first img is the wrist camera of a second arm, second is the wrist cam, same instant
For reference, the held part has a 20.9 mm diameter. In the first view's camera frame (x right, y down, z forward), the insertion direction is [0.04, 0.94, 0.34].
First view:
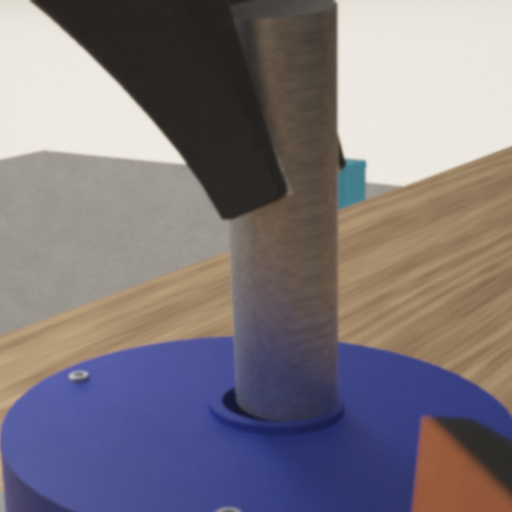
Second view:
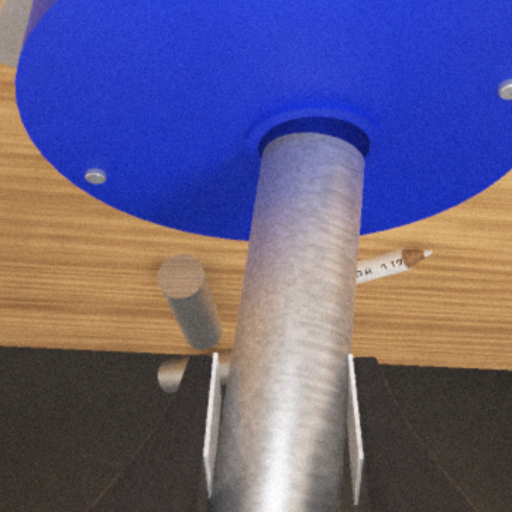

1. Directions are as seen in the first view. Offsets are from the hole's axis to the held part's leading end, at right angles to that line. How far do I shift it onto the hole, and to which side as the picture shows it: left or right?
2.2 mm to the left
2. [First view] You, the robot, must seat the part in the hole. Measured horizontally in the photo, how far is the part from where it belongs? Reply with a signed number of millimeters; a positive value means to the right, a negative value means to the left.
+2.2 mm
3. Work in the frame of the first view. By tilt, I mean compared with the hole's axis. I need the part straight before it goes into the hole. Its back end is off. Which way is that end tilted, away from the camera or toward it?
Toward the camera.
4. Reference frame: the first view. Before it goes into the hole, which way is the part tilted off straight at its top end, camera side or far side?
Camera side
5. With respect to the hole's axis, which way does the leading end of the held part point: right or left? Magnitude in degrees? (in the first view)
2° right
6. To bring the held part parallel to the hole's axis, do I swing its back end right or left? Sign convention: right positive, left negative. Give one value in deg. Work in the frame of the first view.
2
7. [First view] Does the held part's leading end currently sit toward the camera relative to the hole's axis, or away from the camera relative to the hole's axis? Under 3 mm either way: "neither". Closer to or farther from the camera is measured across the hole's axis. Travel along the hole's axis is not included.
neither
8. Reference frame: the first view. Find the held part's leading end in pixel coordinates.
(287, 395)
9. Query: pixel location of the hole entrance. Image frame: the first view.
(276, 400)
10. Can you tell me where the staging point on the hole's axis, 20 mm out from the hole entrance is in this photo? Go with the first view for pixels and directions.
(277, 308)
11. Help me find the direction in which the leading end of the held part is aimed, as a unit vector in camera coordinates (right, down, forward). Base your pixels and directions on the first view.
[0.09, 0.89, 0.44]
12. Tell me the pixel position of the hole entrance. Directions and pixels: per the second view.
(313, 148)
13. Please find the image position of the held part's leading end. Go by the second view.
(313, 160)
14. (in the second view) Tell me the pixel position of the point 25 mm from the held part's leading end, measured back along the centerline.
(300, 274)
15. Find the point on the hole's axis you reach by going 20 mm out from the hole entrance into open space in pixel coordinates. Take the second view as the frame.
(316, 238)
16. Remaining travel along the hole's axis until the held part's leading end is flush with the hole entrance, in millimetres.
1.4 mm
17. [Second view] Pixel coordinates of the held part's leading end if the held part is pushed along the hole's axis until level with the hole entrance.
(312, 154)
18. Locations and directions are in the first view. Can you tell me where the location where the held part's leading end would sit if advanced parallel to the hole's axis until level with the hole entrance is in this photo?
(287, 402)
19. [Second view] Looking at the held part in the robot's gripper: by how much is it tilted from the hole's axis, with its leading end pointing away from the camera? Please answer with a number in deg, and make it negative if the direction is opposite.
0
